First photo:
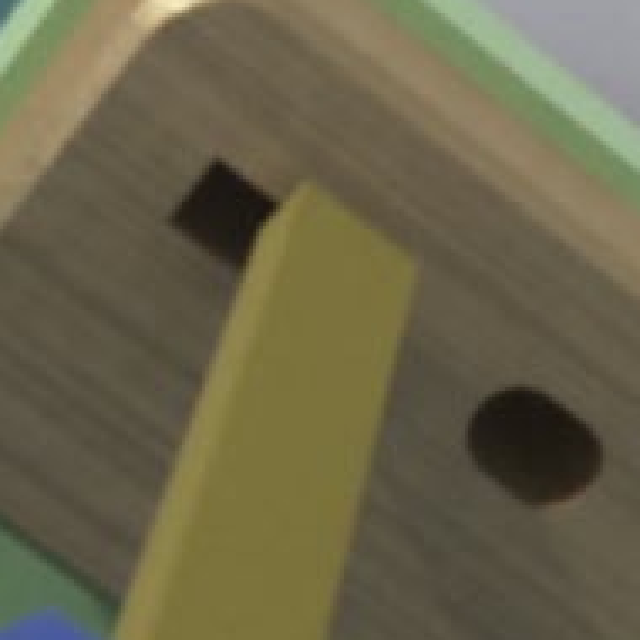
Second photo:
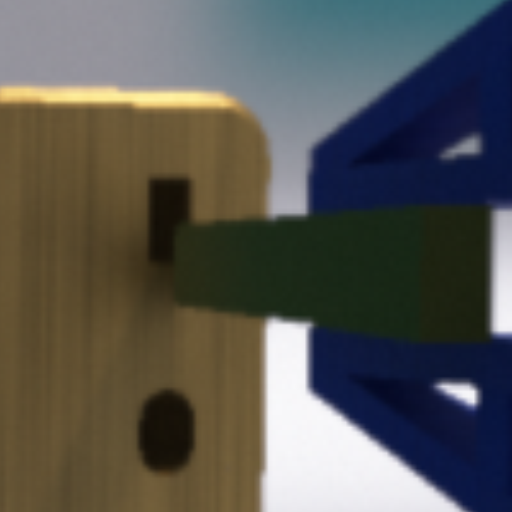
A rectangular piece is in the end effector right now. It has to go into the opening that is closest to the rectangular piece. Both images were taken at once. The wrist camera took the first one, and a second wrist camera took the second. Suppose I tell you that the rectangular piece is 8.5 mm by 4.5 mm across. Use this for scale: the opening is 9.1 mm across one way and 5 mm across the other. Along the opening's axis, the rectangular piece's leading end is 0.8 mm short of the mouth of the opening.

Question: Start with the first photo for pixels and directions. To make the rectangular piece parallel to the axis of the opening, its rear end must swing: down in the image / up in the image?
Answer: up

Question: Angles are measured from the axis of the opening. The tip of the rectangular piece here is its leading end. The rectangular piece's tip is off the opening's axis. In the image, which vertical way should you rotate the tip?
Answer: Down

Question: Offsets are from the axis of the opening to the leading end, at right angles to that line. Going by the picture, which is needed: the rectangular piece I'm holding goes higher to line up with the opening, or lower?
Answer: higher

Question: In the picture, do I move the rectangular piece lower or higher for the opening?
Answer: Move it higher in the picture.

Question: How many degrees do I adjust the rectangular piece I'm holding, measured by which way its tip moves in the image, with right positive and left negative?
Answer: -10°

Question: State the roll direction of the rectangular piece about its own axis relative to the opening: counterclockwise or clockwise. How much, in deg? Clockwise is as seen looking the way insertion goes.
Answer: 0 degrees
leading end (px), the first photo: (339, 247)
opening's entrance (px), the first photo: (250, 233)
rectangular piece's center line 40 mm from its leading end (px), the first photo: (224, 621)
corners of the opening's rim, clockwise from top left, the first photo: (216, 155), (335, 245), (283, 309), (165, 220)
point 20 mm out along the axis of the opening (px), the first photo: (259, 321)
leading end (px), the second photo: (196, 264)
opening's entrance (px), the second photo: (170, 220)
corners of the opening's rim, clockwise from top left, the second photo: (149, 177), (192, 177), (190, 263), (147, 263)
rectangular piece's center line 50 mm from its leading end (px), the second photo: (321, 269)
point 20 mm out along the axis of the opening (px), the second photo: (267, 219)
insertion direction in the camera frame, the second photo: [-0.27, -0.04, 0.96]
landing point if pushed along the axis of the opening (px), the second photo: (192, 264)
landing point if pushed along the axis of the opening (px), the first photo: (338, 244)

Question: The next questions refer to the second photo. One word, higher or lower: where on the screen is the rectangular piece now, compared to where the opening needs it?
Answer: lower

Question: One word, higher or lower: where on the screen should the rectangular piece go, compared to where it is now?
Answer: higher
